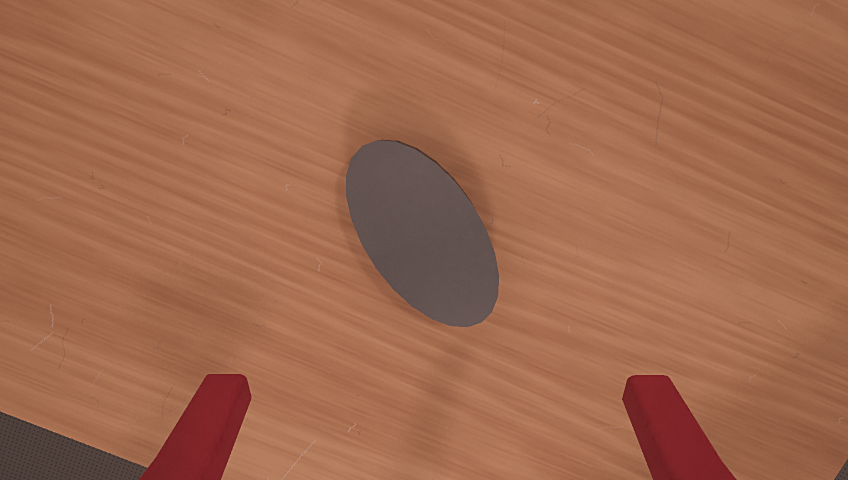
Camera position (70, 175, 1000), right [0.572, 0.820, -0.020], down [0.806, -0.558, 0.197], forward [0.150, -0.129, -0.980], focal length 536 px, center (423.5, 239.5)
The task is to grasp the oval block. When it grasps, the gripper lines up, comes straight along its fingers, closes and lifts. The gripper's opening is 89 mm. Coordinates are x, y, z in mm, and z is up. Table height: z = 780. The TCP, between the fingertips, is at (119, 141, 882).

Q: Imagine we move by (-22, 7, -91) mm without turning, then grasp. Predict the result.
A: It's held firmly, and lifts cleanly.

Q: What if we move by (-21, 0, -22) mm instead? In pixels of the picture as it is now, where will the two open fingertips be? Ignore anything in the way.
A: (228, 290) and (555, 290)

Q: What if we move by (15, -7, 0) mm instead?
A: (263, 449) and (629, 451)

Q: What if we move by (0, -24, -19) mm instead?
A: (205, 401) and (526, 402)
